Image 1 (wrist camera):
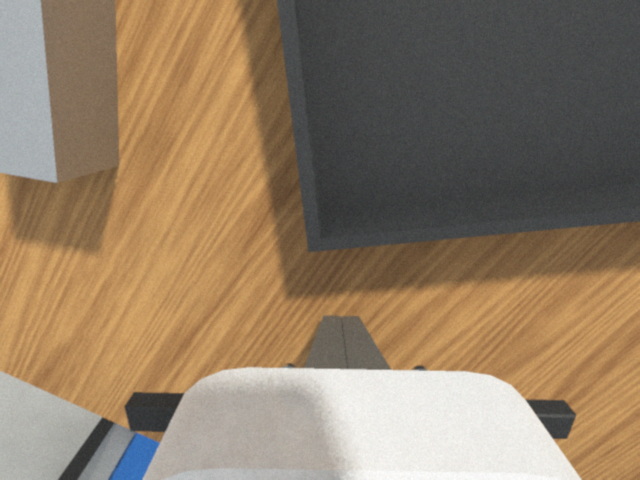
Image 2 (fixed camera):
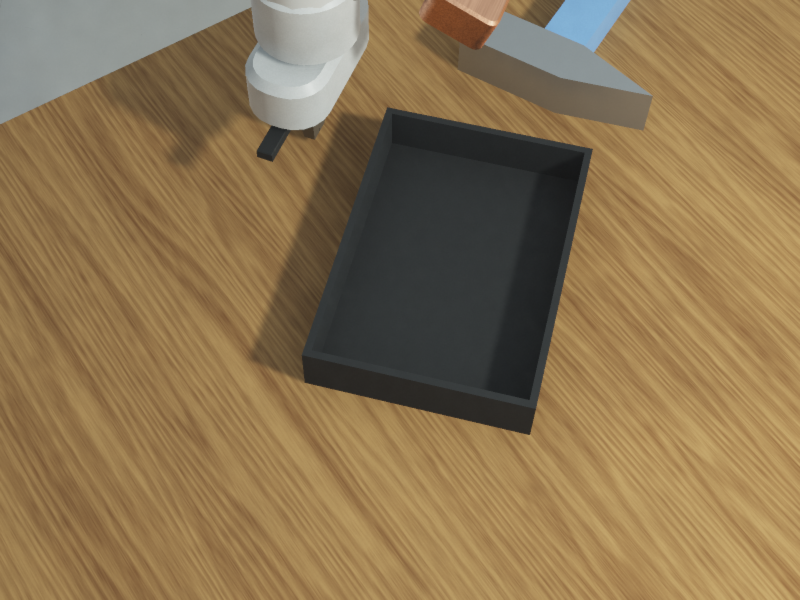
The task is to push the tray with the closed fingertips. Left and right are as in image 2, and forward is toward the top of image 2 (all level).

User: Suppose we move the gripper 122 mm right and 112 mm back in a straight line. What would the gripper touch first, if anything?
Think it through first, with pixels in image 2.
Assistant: Path of the gripper's tip: [314, 130] to [531, 290]
Height above the table: 5 mm to 5 mm
After 42 mm, a finger hits the tray at [380, 128].
Answer: The tray
